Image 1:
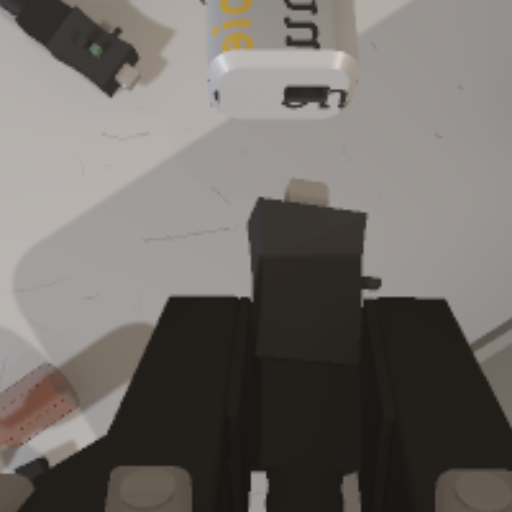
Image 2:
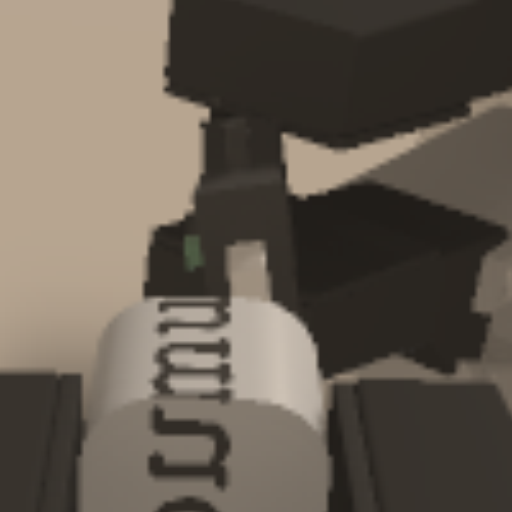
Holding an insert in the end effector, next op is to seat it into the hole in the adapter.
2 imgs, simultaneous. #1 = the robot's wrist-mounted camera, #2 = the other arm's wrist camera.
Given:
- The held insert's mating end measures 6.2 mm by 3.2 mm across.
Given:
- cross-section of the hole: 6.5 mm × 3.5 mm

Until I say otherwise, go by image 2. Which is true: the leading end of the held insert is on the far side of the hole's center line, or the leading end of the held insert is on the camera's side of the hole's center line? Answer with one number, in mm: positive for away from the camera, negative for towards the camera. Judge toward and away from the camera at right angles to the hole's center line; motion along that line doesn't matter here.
1.6
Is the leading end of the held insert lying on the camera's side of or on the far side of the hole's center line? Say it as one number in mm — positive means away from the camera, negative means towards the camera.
1.6
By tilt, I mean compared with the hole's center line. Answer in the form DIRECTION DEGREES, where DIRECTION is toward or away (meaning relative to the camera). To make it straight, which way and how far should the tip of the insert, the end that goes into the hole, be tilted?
away 4
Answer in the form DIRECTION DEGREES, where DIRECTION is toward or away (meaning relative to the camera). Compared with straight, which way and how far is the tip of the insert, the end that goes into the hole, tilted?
toward 4
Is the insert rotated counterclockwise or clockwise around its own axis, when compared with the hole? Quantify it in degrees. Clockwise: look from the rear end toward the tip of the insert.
clockwise, 11°
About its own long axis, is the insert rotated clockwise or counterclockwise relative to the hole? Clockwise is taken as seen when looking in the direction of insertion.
clockwise
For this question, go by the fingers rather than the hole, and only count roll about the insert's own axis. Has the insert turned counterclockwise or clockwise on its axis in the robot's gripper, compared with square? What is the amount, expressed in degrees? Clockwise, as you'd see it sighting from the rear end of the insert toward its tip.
clockwise, 15°
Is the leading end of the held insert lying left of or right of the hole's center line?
right
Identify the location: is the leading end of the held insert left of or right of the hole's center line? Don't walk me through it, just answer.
right
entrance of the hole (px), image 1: (306, 94)
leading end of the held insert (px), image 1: (306, 185)
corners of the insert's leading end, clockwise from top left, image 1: (291, 177), (325, 183), (320, 192), (286, 187)
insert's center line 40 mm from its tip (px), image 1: (305, 450)
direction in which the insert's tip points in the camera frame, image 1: [0.01, -0.97, 0.25]
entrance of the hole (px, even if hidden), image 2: (207, 388)
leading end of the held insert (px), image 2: (249, 299)
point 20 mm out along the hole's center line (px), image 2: (209, 274)
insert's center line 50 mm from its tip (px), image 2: (249, 135)
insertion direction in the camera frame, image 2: [-0.04, 0.60, -0.80]
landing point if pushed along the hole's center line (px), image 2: (254, 406)
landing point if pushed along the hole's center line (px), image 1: (299, 79)
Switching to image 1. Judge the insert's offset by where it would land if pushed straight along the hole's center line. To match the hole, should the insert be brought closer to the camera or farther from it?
Farther
